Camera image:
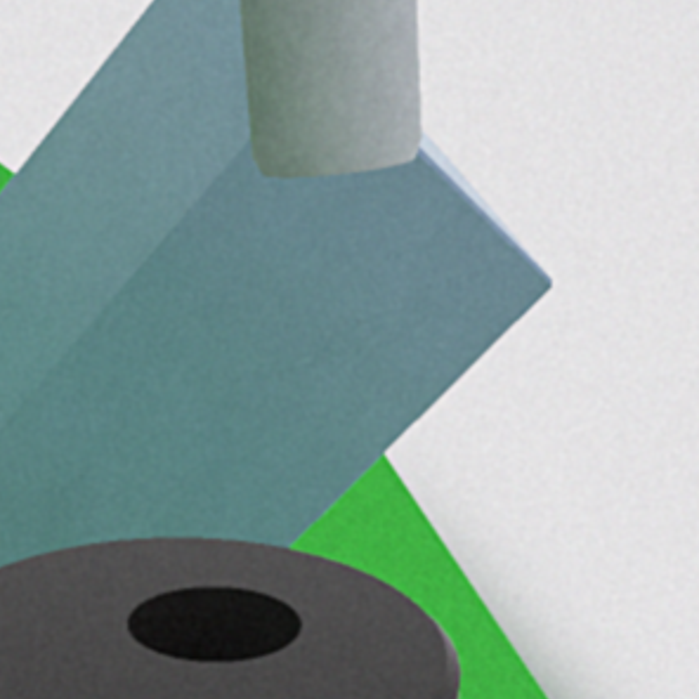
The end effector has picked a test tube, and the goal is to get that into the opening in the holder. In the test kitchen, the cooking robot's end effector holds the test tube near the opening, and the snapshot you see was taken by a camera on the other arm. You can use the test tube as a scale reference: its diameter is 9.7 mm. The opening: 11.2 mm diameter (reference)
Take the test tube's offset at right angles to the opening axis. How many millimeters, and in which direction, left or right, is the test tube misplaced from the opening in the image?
7 mm, right
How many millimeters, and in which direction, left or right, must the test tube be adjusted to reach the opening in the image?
7 mm, left
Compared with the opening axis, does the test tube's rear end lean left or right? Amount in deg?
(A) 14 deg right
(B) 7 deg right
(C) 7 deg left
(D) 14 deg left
C
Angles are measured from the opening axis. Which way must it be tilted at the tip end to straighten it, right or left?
left
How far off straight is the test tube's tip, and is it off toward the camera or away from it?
4°, toward the camera
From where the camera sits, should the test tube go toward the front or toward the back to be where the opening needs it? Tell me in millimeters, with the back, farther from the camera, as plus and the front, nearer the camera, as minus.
-5 mm
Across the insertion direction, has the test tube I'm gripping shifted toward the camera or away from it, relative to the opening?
It has shifted away from the camera.
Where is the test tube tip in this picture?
[337, 165]
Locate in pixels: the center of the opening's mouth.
[214, 622]
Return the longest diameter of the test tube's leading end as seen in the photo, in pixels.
153
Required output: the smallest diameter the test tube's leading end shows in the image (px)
17
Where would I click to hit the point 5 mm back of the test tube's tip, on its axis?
[332, 69]
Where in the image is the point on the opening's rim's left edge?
[127, 620]
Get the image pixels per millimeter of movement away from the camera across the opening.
6.8
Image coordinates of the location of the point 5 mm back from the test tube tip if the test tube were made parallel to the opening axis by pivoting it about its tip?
[342, 69]
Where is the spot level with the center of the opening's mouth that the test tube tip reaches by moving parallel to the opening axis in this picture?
[315, 593]
